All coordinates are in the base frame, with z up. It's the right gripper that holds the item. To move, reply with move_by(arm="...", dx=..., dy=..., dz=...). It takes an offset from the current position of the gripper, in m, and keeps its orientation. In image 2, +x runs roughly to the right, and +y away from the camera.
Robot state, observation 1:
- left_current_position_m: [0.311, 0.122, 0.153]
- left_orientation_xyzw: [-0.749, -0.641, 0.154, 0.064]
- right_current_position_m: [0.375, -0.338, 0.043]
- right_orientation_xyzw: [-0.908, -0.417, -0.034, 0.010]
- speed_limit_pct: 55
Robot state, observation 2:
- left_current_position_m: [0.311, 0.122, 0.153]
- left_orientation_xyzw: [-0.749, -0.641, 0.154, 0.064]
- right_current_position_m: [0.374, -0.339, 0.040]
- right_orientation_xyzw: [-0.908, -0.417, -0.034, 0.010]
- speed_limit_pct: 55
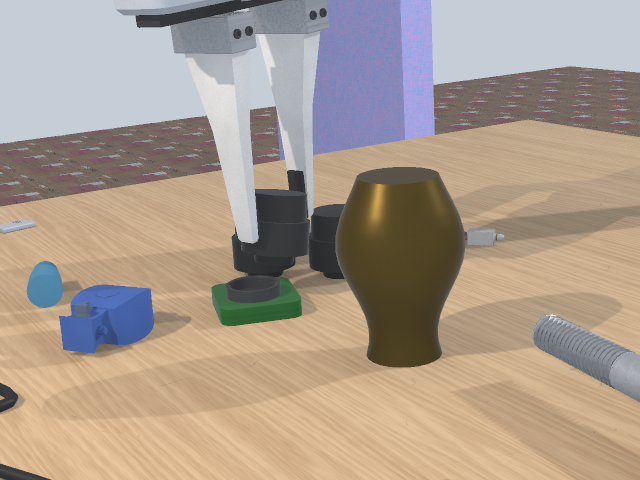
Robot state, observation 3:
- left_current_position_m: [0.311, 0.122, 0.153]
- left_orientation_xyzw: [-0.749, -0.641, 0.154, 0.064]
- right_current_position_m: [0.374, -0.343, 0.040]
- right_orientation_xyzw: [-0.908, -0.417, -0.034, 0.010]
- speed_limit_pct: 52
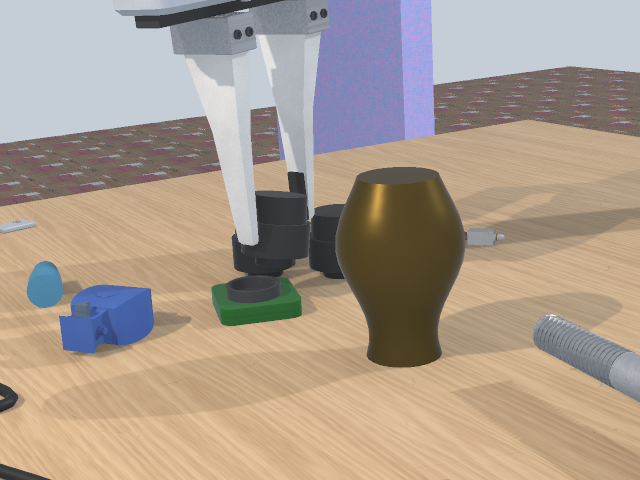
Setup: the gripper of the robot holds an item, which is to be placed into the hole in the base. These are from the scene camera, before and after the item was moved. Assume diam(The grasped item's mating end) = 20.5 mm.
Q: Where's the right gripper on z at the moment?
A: 0.040
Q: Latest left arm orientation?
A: [-0.749, -0.641, 0.154, 0.064]
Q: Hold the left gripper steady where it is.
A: move_by(arm="left", dx=0.000, dy=0.000, dz=0.000)
